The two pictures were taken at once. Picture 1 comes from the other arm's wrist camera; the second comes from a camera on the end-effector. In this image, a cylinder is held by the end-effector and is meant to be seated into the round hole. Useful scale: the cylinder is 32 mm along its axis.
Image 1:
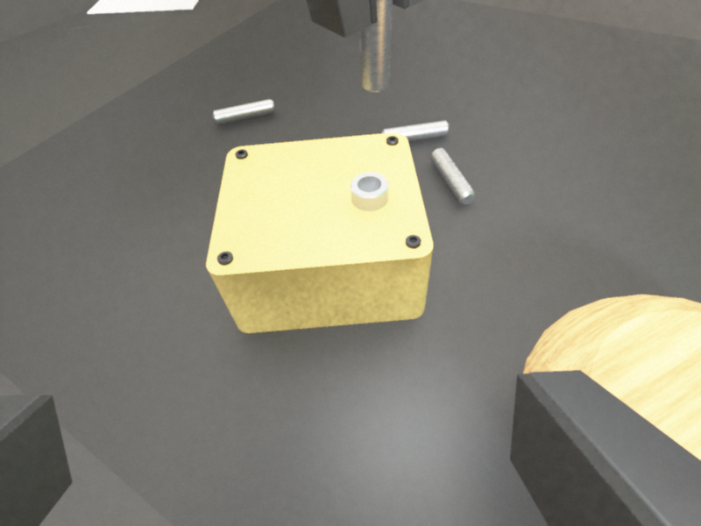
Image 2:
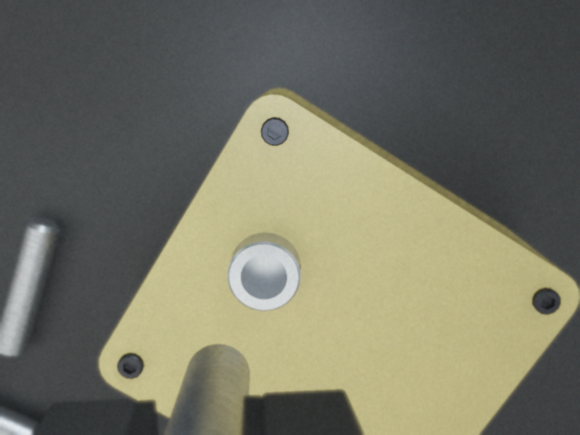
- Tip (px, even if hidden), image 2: (218, 371)
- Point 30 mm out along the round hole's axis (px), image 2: (250, 363)
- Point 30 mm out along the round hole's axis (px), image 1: (366, 91)
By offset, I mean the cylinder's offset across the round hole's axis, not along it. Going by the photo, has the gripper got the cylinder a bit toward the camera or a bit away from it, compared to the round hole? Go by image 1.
A bit away from the camera, 3.1 mm.
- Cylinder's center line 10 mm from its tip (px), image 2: (211, 407)
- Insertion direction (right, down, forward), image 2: [0.01, -0.23, 0.97]
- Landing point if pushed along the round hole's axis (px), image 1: (376, 177)
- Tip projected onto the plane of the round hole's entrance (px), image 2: (241, 284)
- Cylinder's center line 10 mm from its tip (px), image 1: (375, 48)
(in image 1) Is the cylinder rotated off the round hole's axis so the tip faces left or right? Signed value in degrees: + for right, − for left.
-2
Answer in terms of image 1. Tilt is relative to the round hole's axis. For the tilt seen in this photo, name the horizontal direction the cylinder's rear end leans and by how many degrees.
Right, 2°
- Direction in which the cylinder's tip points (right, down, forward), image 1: [0.04, 0.52, 0.85]
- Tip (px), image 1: (374, 85)
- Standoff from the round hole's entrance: 29.7 mm
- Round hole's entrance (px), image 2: (263, 277)
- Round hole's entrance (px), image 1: (369, 184)
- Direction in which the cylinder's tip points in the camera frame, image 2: [-0.04, -0.11, 0.99]
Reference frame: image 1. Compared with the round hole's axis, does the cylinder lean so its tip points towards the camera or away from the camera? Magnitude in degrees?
7° away
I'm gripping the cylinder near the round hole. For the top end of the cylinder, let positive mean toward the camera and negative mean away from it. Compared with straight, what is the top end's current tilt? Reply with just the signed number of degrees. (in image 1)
7
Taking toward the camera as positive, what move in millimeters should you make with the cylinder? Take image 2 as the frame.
1.9 mm
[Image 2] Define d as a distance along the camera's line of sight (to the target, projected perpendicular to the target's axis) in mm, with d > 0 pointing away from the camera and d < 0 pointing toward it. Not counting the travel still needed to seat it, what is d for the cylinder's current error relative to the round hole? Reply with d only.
1.9
